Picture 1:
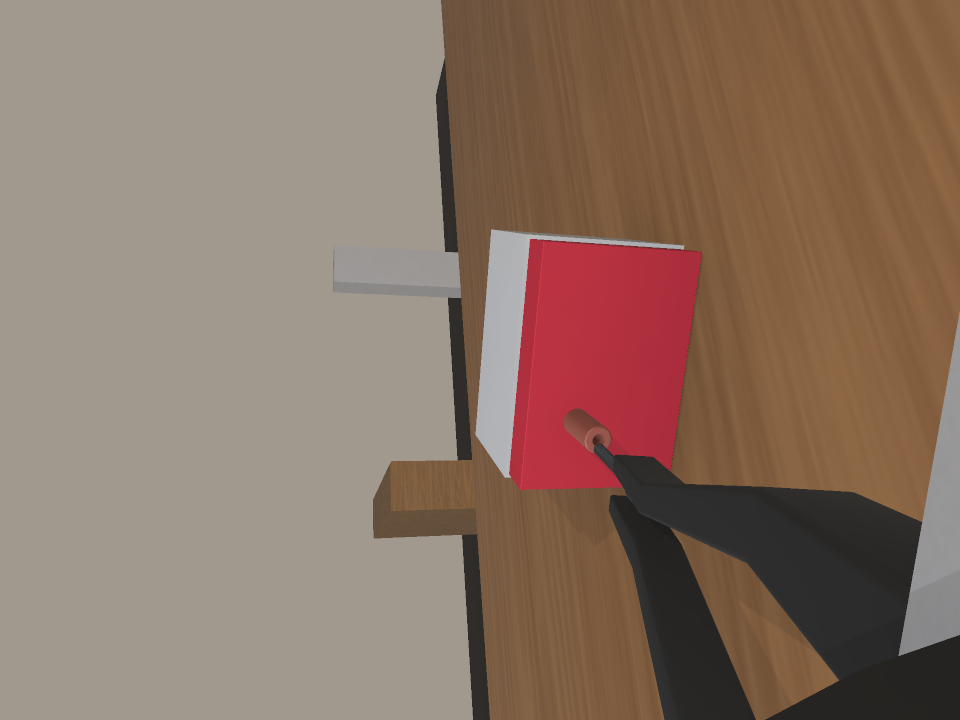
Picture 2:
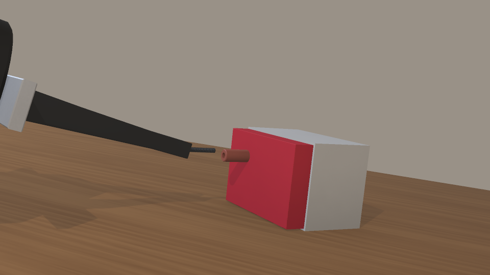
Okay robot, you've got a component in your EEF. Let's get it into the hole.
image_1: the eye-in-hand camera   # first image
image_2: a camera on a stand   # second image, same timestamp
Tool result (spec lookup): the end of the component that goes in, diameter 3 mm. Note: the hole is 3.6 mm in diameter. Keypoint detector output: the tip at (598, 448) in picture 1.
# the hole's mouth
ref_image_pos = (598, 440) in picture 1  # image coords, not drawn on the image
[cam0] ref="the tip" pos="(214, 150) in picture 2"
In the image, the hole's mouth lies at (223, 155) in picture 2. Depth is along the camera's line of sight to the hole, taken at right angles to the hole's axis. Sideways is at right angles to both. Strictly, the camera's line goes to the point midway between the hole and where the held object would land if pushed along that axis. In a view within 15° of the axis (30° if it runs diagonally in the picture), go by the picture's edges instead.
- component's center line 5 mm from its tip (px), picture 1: (606, 456)
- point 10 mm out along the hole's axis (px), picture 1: (614, 453)
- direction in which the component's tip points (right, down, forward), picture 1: [-0.23, -0.29, 0.93]
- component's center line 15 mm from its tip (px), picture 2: (190, 149)
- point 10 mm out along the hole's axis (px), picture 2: (208, 155)
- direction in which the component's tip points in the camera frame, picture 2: [0.89, 0.04, 0.44]
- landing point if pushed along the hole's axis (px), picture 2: (224, 150)
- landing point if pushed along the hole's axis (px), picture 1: (588, 439)
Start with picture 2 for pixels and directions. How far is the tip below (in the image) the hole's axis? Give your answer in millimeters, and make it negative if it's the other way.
-2.8
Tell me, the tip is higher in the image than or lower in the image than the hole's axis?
higher
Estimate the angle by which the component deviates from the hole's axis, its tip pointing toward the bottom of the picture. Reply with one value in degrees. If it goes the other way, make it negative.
0
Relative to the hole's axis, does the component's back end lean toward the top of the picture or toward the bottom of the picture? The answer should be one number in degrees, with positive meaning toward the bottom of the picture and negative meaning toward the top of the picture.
0
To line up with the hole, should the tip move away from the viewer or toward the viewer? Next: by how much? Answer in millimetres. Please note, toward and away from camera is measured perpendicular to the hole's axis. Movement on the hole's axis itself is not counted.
away, 0.6 mm
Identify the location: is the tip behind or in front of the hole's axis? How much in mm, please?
in front, 0.6 mm
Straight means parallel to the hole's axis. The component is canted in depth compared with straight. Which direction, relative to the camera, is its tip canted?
Toward the camera
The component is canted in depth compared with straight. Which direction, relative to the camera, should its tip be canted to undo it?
Away from the camera
